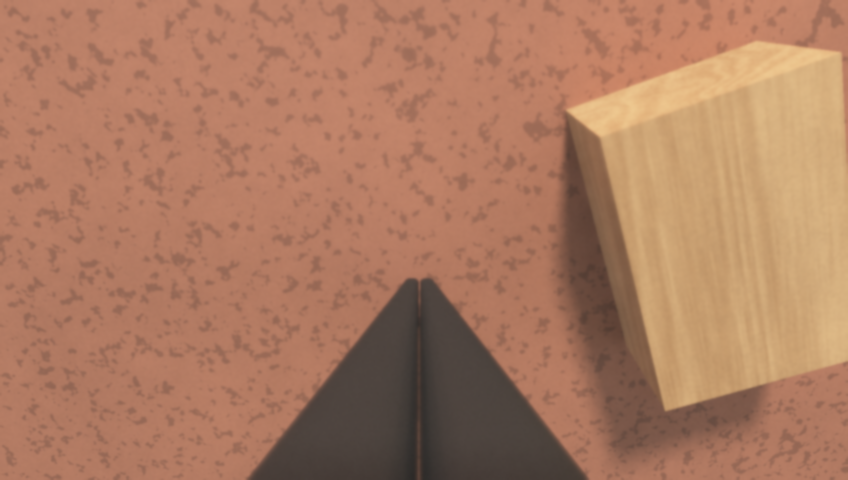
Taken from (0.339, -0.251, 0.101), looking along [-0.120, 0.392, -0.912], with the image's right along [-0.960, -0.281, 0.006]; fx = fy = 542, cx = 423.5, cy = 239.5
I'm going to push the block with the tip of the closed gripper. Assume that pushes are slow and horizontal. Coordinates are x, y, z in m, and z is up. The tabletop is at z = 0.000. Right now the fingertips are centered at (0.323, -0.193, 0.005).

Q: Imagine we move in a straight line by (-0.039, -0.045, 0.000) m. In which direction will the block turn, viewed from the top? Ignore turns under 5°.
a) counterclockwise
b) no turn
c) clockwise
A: c

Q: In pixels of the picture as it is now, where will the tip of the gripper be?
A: (688, 160)

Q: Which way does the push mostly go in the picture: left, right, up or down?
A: right

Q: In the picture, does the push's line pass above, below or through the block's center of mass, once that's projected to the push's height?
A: Above it

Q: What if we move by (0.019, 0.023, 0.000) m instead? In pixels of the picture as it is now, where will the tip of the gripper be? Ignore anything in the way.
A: (305, 377)
